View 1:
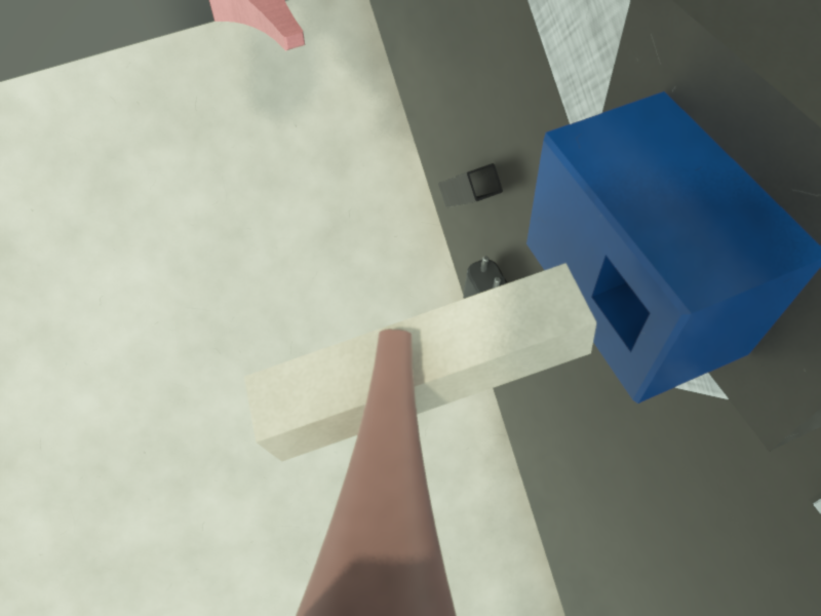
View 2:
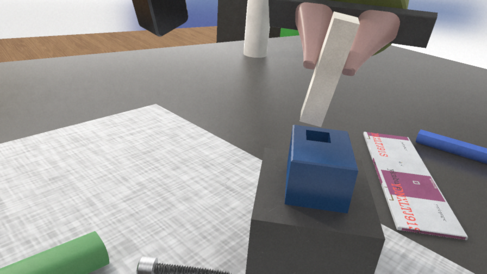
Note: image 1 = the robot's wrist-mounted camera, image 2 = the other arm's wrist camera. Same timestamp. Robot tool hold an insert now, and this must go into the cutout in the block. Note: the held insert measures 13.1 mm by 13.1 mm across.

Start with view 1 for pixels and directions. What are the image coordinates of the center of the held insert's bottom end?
[578, 309]
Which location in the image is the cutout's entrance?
[618, 304]
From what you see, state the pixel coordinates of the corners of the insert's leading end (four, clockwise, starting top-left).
[565, 263], [596, 322], [590, 353], [563, 297]
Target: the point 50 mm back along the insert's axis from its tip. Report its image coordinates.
[325, 398]
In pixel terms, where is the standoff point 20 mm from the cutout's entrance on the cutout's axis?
[528, 341]
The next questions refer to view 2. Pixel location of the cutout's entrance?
[318, 136]
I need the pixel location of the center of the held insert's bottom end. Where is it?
[310, 118]
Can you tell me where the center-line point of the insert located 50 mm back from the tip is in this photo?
[338, 40]
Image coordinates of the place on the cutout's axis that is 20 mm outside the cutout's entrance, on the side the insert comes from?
[323, 106]
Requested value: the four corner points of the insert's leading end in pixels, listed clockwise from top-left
[301, 111], [321, 116], [321, 127], [299, 121]
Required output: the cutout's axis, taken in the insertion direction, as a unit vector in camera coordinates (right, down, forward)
[-0.07, 0.89, 0.45]
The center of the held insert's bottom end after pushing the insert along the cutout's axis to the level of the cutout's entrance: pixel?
[308, 134]
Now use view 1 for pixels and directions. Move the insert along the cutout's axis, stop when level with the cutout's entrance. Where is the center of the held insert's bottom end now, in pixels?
[627, 289]
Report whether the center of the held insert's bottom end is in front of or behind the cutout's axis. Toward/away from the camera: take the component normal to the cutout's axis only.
in front
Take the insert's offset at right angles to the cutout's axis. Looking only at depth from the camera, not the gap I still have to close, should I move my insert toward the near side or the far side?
Toward the far side.
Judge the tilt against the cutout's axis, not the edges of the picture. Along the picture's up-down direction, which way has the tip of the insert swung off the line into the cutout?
Downward
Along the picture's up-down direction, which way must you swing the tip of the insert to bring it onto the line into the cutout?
Upward
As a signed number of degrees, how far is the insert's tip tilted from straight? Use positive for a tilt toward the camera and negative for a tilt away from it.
+10.1°
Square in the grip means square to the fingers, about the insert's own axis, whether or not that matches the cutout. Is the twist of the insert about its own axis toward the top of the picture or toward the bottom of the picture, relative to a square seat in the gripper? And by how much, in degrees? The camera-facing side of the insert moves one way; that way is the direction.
up, 11.0°
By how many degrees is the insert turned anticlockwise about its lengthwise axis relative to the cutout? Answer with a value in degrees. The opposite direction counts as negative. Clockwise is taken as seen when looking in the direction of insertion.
-2.0
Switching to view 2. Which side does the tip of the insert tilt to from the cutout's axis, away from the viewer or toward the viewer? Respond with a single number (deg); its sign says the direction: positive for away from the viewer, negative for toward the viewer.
6.0
